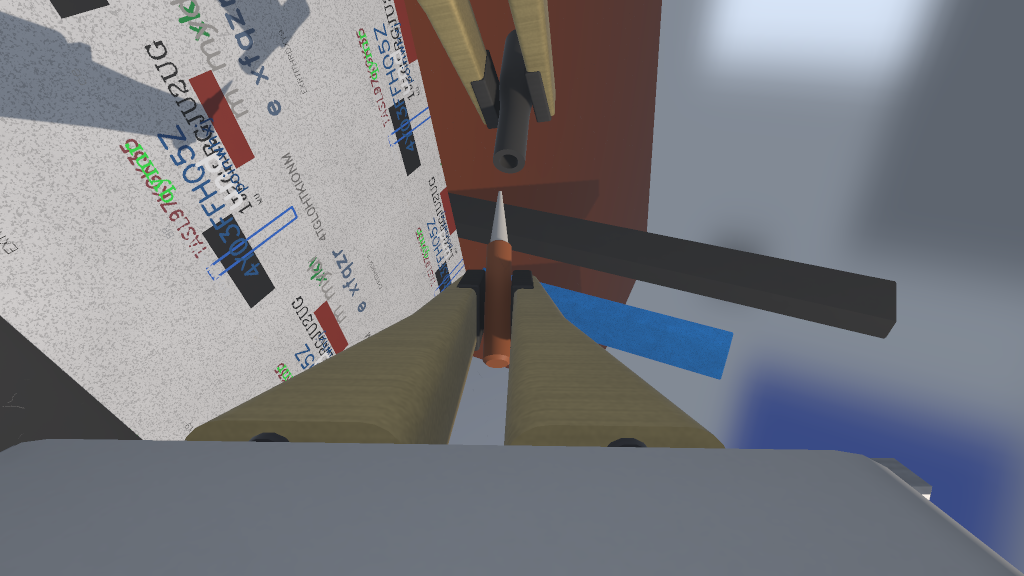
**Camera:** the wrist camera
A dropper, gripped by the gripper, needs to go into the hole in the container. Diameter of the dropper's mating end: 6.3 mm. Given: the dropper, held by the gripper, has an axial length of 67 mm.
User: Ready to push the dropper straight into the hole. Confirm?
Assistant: No. Tilt the dropper's tail end 5 degrees left, pivoting on its tip. Shift the dropper 1.8 mm right. Then guide it straight in.
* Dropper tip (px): (500, 192)
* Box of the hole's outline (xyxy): [499, 154, 518, 168]
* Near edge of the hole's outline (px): (509, 154)
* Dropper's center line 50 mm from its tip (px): (498, 313)
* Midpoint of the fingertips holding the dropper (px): (498, 298)
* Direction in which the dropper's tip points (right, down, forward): [-0.01, -0.84, 0.54]
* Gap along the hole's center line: 15.3 mm
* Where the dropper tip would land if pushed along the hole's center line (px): (504, 161)
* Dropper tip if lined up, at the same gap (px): (505, 191)
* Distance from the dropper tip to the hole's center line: 1.9 mm
